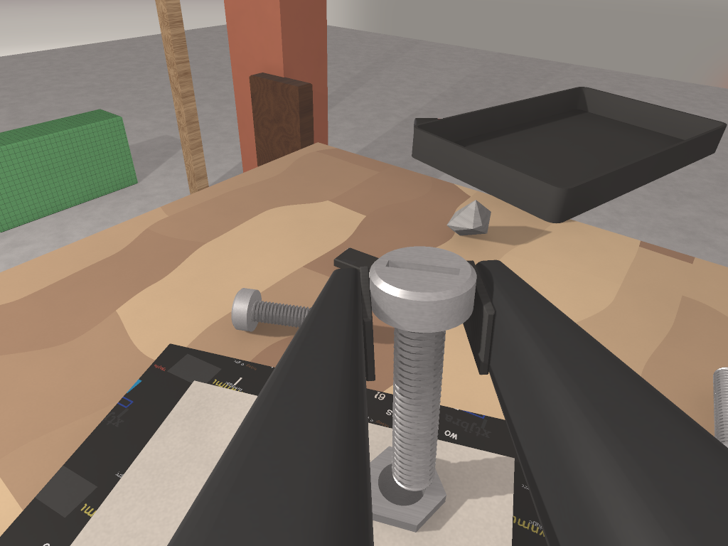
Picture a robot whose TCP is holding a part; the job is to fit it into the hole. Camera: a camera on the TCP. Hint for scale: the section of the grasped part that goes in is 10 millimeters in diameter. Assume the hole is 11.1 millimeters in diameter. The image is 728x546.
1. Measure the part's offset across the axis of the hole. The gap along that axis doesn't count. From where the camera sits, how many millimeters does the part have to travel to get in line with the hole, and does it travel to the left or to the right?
2.2 mm, to the left

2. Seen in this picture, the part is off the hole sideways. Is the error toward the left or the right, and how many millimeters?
Toward the right, 2.2 mm

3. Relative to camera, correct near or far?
Near

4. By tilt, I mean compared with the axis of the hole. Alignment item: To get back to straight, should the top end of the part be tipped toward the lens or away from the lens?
The top end should be tipped 4.5° toward the lens.

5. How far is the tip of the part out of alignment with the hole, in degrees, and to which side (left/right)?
3.6 degrees, right
